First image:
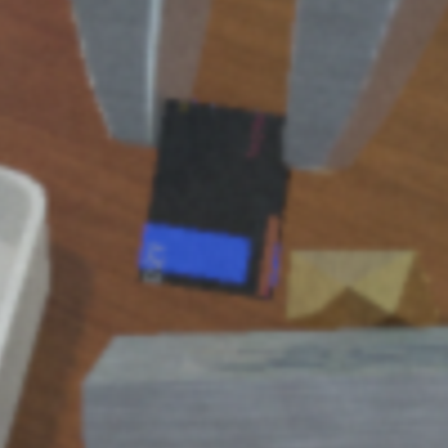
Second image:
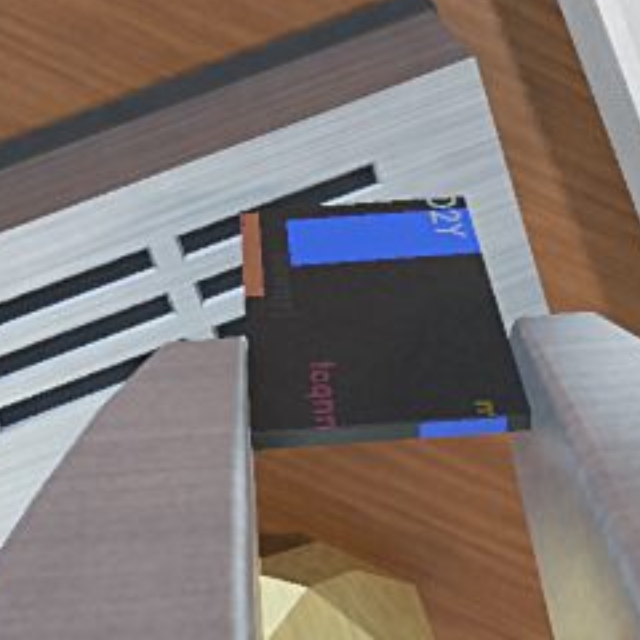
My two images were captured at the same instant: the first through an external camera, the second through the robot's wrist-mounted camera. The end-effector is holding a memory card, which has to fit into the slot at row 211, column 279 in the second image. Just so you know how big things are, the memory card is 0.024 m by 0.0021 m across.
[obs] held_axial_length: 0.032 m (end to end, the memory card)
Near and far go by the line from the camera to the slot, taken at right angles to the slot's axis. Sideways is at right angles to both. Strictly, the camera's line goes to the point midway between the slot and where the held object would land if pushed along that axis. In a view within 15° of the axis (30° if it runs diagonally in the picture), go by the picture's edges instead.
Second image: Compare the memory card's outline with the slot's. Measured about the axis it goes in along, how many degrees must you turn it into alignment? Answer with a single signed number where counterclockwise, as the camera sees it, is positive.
+14 degrees

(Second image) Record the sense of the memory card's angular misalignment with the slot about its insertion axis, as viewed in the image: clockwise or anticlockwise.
clockwise

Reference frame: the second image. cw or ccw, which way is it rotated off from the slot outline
cw

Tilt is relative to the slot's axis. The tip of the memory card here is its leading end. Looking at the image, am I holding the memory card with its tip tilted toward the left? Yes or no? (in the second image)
No

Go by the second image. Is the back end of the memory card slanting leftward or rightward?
It slants leftward.

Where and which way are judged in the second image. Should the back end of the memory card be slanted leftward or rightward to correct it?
It should be slanted rightward.

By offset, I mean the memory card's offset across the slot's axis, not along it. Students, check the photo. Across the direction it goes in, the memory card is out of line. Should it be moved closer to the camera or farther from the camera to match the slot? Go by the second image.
Farther

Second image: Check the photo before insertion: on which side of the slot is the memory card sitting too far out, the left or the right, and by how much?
The right, 7.6 mm

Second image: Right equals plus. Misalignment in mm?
7.6 mm

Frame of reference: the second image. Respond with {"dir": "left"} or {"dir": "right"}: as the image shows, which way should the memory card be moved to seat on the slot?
{"dir": "left"}

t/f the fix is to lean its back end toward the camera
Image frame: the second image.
true

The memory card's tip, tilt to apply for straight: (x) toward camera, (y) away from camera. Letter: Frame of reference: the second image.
y
